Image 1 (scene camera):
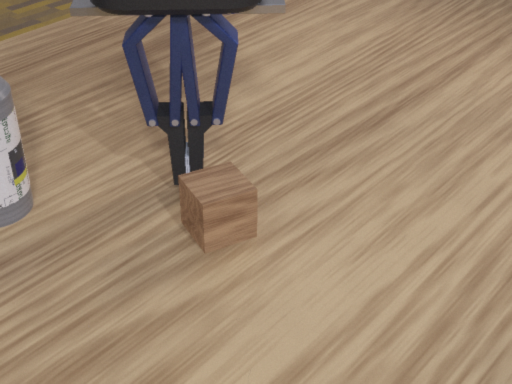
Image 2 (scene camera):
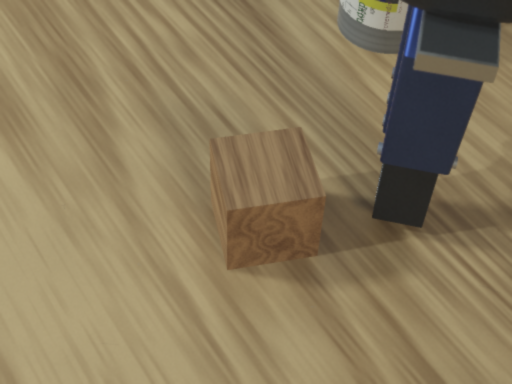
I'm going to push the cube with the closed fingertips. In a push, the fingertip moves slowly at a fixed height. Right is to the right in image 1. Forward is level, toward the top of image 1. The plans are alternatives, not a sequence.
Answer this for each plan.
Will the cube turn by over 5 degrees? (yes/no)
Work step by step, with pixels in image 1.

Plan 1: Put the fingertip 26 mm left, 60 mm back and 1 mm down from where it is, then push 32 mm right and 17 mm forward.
Center of mass: [218, 206]
Path: [142, 228] to [194, 213]
Looking along the push, its line passes 17 mm left of the center of mass.
Pushing on the left turns it clockwise.
Answer: yes

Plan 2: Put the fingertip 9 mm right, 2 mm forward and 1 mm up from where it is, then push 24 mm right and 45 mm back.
Center of mass: [218, 206]
Path: [201, 173] to [233, 210]
Looking along the push, its line passes 13 mm left of the center of mass.
Pushing on the left turns it clockwise.
Answer: yes

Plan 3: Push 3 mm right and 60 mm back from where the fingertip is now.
Center of mass: [218, 206]
Path: [189, 176] to [186, 227]
Looking along the push, its line passes 21 mm right of the center of mass.
Pushing on the right turns it counterclockwise.
Answer: yes

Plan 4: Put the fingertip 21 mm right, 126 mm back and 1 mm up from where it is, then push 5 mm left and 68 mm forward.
Center of mass: [218, 206]
Path: [208, 295] to [206, 224]
Looking along the push, its line passes 8 mm left of the center of mass.
Pushing on the left turns it clockwise.
Answer: yes

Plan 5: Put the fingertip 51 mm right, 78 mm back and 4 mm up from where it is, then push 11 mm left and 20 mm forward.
Center of mass: [218, 206]
Path: [260, 240] to [244, 221]
Looking along the push, its line passes 12 mm right of the center of mass.
Pushing on the right turns it counterclockwise.
Answer: yes

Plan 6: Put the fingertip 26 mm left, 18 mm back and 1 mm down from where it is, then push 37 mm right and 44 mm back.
Center of mass: [218, 206]
Path: [150, 191] to [199, 230]
Looking along the push, its line passes 15 mm right of the center of mass.
Pushing on the right turns it counterclockwise.
Answer: yes
